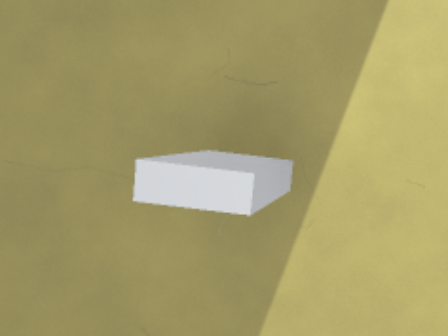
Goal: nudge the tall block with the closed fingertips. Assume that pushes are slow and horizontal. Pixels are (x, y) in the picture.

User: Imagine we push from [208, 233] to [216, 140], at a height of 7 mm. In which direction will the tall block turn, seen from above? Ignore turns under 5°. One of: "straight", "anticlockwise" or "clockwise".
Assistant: clockwise
